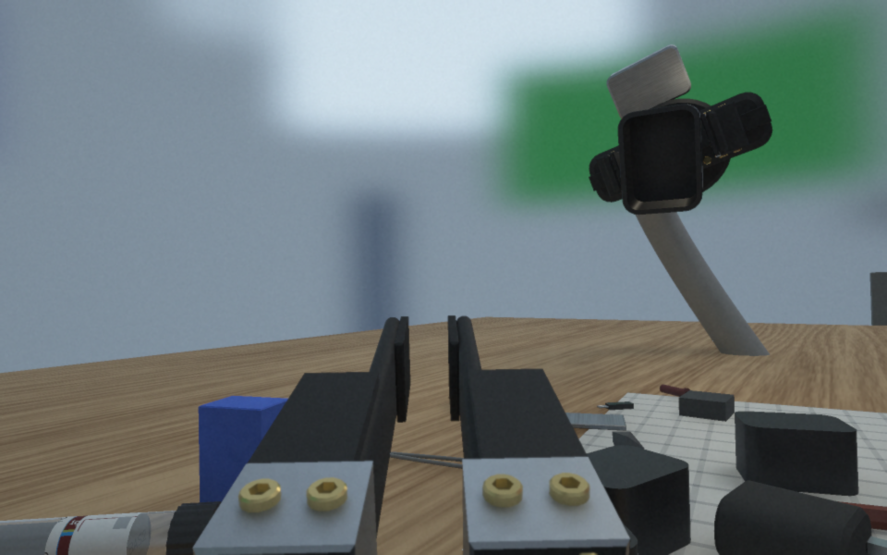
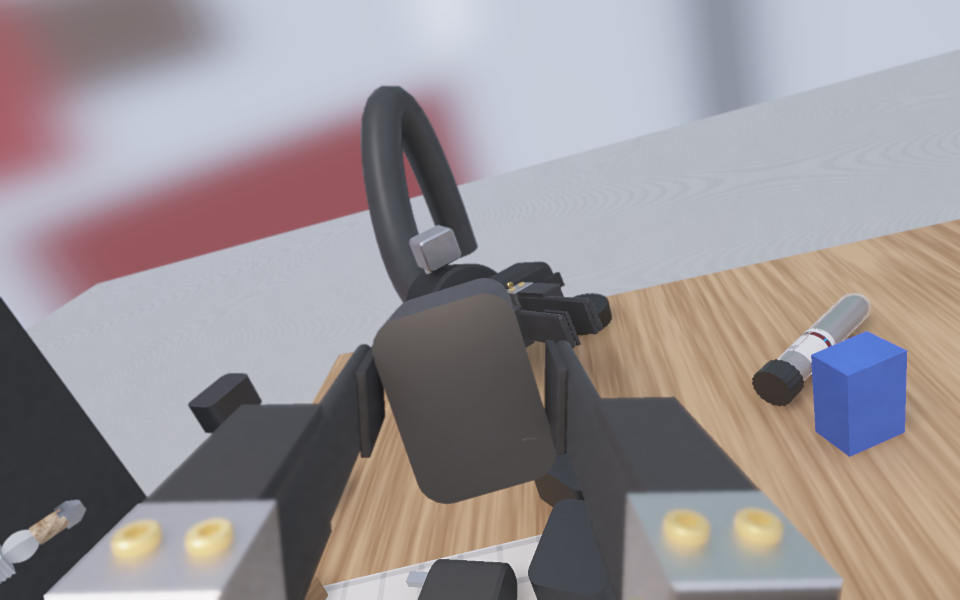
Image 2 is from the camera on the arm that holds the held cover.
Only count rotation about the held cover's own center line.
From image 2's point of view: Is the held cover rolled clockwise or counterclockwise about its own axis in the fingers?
Counterclockwise
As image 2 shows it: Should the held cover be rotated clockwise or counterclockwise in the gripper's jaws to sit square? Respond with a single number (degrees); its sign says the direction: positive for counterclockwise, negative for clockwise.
-16
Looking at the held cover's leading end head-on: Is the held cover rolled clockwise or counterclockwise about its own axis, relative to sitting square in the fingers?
Clockwise
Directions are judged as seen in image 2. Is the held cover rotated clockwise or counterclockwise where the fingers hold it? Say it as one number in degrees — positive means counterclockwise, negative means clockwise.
16
